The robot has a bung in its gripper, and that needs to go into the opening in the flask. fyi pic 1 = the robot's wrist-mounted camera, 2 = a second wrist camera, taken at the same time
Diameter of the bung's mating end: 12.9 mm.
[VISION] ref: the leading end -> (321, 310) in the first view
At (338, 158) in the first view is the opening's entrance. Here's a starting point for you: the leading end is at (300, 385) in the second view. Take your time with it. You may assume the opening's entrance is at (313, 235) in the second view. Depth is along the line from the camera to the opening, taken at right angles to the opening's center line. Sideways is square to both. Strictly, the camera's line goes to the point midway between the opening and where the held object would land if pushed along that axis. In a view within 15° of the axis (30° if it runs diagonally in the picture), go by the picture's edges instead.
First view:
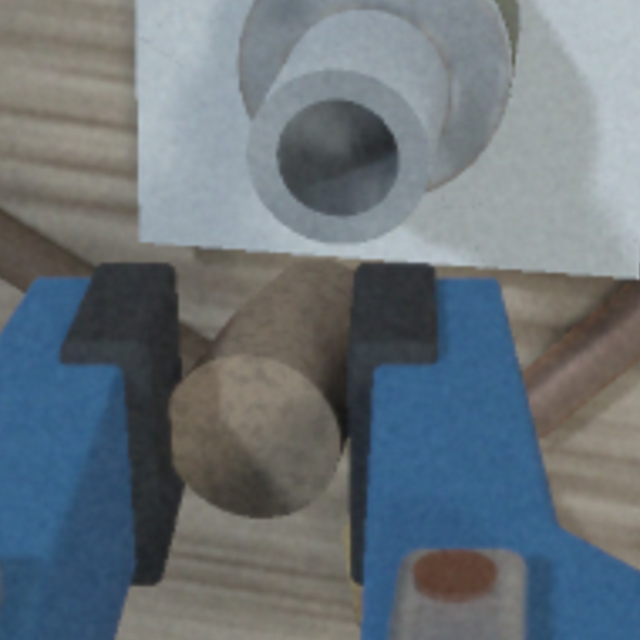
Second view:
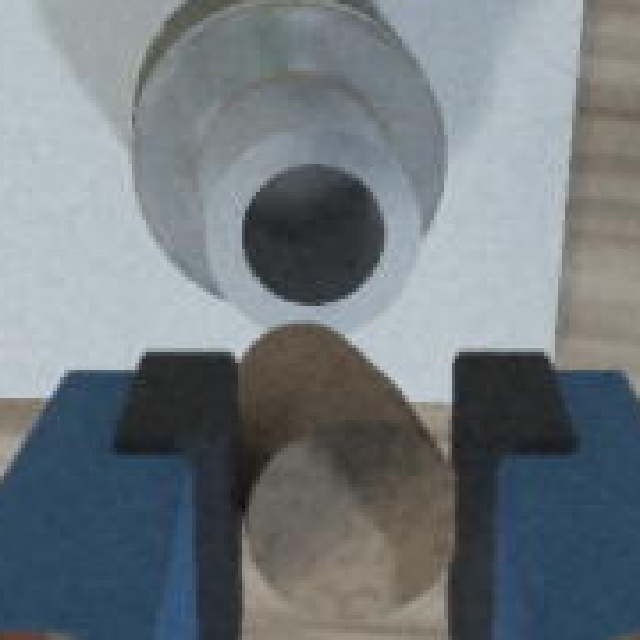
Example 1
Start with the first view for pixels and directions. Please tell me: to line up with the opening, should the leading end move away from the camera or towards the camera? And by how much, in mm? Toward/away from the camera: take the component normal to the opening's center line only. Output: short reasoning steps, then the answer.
The first view: leading end at (321, 310), opening at (338, 158)
The second view: leading end at (300, 385), opening at (313, 235)
Let g be the gap along the axis, d the offset away from the first view's camera, and s the offset to the right in the first view
s ≈ 3.8 mm
In the first view it looks 13.0 mm out along the axis: 0.35 g + 0.94 d - 0.03 s = 13.0
In the second view it looks 10.1 mm out along the axis: 0.25 g - 0.77 d - 0.58 s = 10.1
Solving: g = 42.9 mm, d = -2.0 mm
So: away, 2.0 mm
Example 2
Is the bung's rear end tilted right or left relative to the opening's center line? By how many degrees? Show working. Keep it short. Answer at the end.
Leading end at (321, 310)
20 mm back along its center line: (268, 406)
If it were straight, that would be at (286, 412)
The difference has a component of 18.1 px left
At about 12.78 px/mm, that's 18.1 / 12.78 = 1.4 mm
Its rear end leans asin(1.4 / 20) = 4° that way, so its leading end points right
So: left, 4°
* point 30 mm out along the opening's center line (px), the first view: (296, 260)
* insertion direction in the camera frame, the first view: [0.09, -0.36, 0.93]
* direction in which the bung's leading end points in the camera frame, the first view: [0.16, -0.34, 0.93]
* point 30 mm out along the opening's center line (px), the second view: (341, 325)
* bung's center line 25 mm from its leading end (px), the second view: (354, 518)
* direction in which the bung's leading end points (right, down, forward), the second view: [-0.16, -0.39, 0.91]
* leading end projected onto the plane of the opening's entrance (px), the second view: (268, 243)
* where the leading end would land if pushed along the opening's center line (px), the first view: (376, 154)
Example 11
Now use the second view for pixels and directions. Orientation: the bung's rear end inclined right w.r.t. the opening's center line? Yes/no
yes
